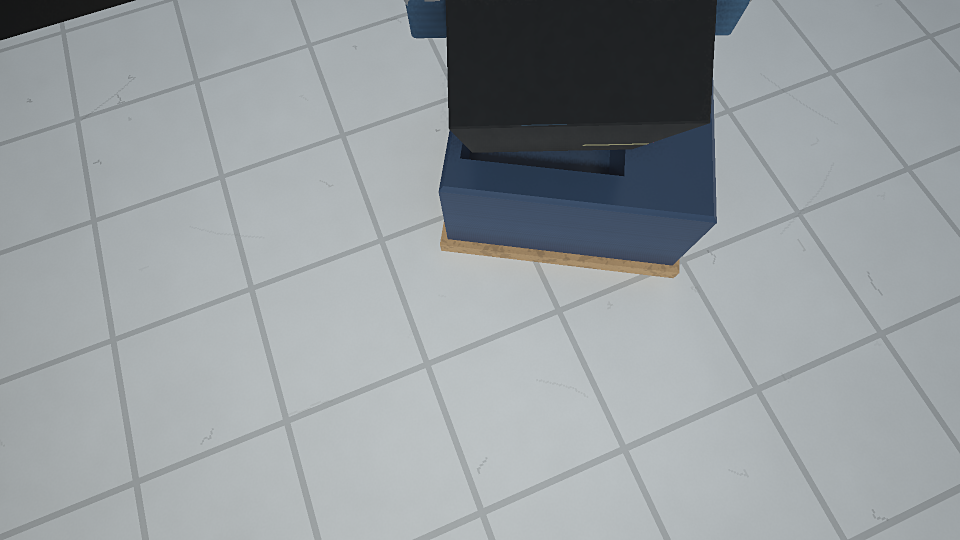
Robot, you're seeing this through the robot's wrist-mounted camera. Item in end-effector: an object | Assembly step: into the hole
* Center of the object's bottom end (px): (551, 68)
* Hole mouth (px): (548, 99)
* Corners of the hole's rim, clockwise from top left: (481, 31), (629, 44), (624, 176), (459, 158)
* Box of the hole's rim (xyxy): [459, 31, 629, 176]
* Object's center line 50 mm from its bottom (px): (569, 14)
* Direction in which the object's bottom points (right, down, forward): [0.06, -0.16, 0.99]
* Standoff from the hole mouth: 16.2 mm
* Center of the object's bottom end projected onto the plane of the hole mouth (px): (546, 100)
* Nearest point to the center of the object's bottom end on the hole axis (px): (554, 67)

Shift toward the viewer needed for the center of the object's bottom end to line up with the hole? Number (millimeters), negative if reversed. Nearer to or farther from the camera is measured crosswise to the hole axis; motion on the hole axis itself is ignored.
-0.6

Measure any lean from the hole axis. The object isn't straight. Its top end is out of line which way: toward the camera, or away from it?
toward

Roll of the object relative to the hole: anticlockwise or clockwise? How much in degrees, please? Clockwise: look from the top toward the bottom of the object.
Anticlockwise, 7°

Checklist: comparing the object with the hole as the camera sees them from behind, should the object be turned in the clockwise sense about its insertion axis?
Yes
